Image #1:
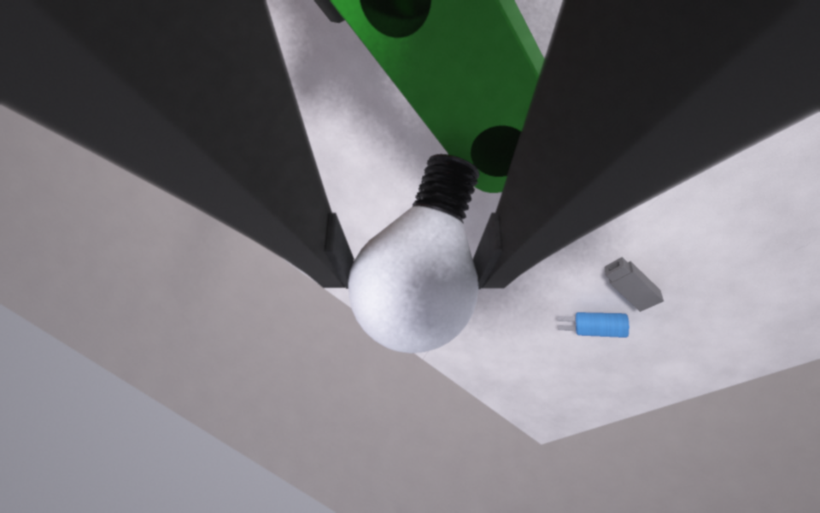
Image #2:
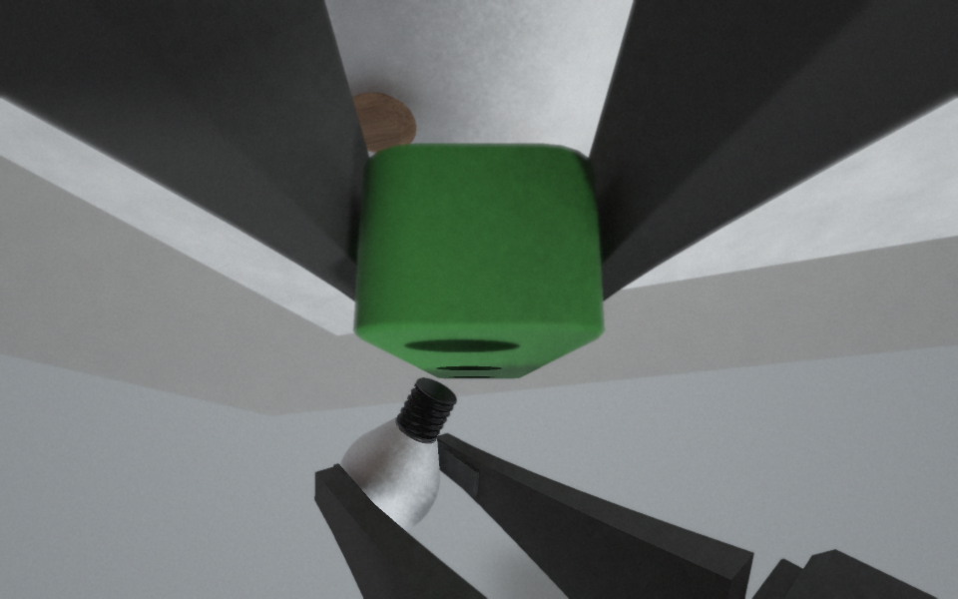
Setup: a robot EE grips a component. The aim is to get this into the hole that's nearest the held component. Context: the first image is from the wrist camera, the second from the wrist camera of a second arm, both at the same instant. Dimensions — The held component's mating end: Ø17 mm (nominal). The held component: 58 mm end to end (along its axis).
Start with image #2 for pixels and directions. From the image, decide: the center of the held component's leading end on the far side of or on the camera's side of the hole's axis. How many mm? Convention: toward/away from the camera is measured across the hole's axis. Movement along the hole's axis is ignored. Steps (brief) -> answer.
Image #2: leading end at (437,389), hole at (472,377)
Image #1: leading end at (454,166), hole at (499,152)
Let g be the gap along the axis, d the offset away from image #2's camera, and s the offset to the right in image #2
s ≈ -12.6 mm
In image #2 it looks 4.2 mm out along the axis: 1.0 g + 0.05 d = 4.2
In image #1 it looks 4.0 mm out along the axis: 0.53 g + 0.74 d - 0.42 s = 4.0
Solving: g = 4.4 mm, d = -4.9 mm
So: camera's side, 4.9 mm
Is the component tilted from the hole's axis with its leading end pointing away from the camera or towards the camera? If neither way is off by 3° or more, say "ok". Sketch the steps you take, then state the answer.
If it were straight, the component would be seen about 89° from end-on
It's seen about 110° from end-on
Its back end leans 110 - 89 = 21° away from the camera, so its leading end points towards the camera
So: towards
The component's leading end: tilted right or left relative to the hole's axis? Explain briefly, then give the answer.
Leading end at (437,389)
50 mm back along its center line: (376,502)
If it were straight, that would be at (434,541)
The difference has a component of 64.7 px left
At about 2.84 px/mm, that's 64.7 / 2.84 = 22.8 mm
Its back end leans asin(22.8 / 50) = 27° that way, so its leading end points right
So: right
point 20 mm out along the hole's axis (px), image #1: (497,193)
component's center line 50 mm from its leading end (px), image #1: (400,323)
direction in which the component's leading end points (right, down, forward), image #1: [0.32, -0.94, 0.11]
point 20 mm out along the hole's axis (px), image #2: (471,433)
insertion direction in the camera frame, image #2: [0.00, -0.98, 0.22]
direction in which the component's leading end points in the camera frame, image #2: [0.47, -0.87, -0.12]
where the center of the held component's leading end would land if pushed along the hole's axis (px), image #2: (438,376)
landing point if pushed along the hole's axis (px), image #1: (455,158)
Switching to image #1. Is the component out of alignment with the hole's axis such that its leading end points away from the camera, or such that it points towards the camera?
towards
